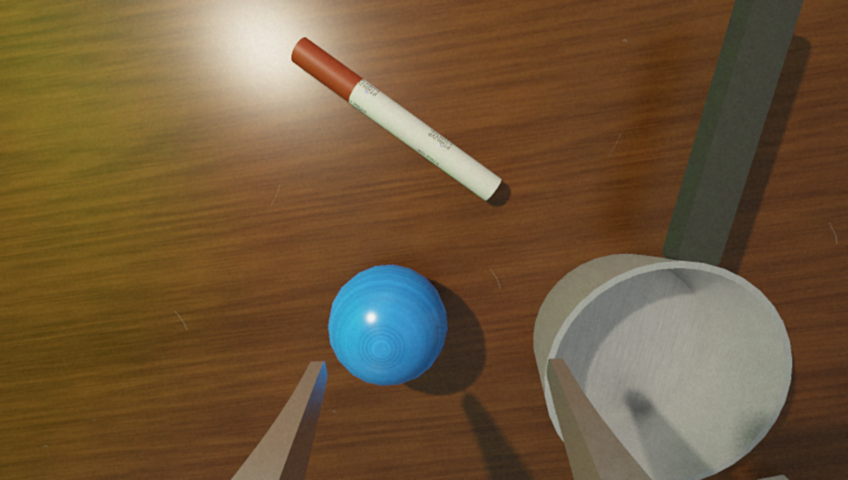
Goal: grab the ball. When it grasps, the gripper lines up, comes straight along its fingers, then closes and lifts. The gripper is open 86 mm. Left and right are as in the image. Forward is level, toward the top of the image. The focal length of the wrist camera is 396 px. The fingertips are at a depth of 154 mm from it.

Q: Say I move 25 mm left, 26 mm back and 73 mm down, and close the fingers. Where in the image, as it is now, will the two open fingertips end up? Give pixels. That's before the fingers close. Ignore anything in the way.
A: (318, 348) and (465, 346)

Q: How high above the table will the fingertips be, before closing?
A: 36 mm

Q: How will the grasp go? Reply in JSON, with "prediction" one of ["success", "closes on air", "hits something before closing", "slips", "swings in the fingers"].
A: {"prediction": "success"}

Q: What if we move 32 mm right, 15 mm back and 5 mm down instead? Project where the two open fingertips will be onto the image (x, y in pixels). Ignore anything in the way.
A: (407, 397) and (620, 395)

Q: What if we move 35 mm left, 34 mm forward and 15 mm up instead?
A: (208, 295) and (460, 291)

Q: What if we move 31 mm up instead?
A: (300, 415) and (575, 413)
